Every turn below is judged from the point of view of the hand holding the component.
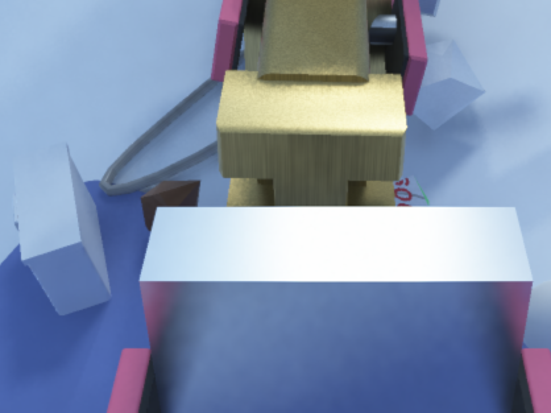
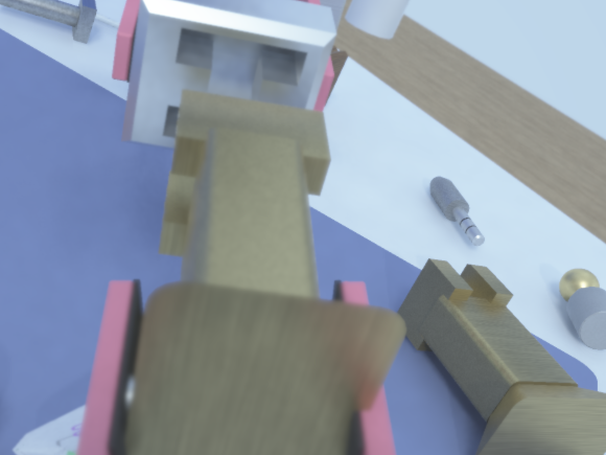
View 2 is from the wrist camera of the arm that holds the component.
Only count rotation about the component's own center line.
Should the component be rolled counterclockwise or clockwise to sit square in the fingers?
Counterclockwise
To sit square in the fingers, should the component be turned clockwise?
No
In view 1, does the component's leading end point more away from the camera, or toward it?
Toward
